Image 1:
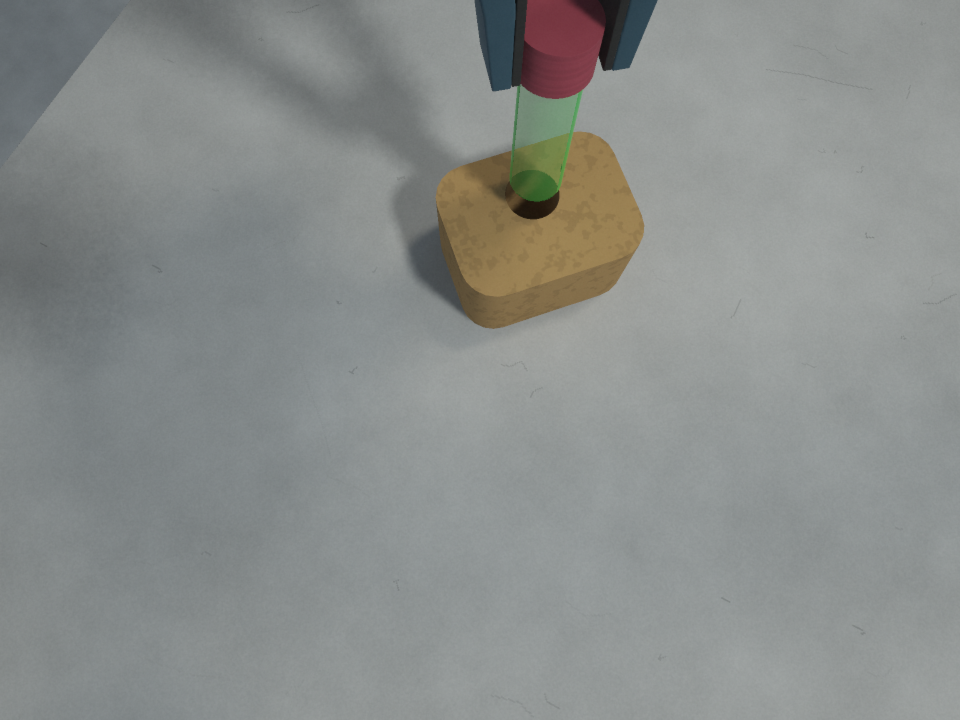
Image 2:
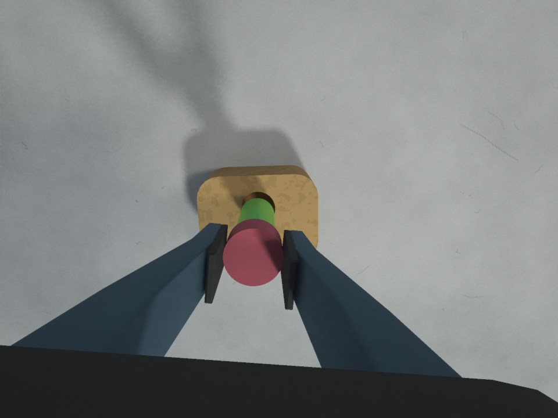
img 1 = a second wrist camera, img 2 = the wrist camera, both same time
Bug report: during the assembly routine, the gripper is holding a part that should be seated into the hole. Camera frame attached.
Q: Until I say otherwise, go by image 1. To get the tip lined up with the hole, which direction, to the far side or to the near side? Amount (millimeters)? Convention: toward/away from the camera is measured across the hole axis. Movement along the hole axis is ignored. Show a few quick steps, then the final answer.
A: Image 1: tip at (535, 179), hole at (532, 194)
Image 2: tip at (257, 214), hole at (257, 208)
Let g be the gap along the axis, d the offset away from image 1's camera, and s the offset to the right in image 1
s ≈ 0.1 mm
In image 1 it looks 4.2 mm out along the axis: 0.48 g + 0.88 d = 4.2
In image 2 it looks 2.5 mm out along the axis: 0.24 g - 0.9 d + 0.37 s = 2.5
Solving: g = 9.2 mm, d = -0.3 mm
Final answer: far side, 0.3 mm

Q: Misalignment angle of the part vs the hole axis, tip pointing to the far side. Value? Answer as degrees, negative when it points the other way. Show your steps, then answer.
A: Tip at (535, 179)
50 mm back along its center line: (555, 54)
If it were straight, that would be at (557, 62)
The difference has a component of 7.0 px to the far side
At about 3.98 px/mm, that's 7.0 / 3.98 = 1.8 mm
Its back end leans asin(1.8 / 50) = 2° that way, so its tip points to the near side
Final answer: -2

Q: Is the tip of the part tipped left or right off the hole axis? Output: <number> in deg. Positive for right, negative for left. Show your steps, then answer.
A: Tip at (535, 179)
50 mm back along its center line: (555, 54)
If it were straight, that would be at (557, 62)
The difference has a component of 3.4 px left
At about 4.64 px/mm, that's 3.4 / 4.64 = 0.7 mm
Its back end leans asin(0.7 / 50) = 1° that way, so its tip points right
Final answer: 1

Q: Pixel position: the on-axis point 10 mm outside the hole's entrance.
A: (535, 177)

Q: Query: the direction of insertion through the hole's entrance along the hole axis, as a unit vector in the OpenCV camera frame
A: [-0.01, 0.24, 0.97]

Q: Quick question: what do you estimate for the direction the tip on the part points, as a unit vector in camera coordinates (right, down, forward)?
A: [0.00, 0.28, 0.96]

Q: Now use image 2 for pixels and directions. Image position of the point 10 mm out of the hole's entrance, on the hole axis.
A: (257, 214)

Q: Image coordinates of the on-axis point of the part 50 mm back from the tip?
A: (254, 247)

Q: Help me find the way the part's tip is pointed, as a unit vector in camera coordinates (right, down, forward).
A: [-0.03, -0.21, 0.98]

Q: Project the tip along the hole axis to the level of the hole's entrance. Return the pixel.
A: (257, 209)

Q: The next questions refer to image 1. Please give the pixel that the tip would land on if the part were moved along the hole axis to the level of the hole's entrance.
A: (532, 195)
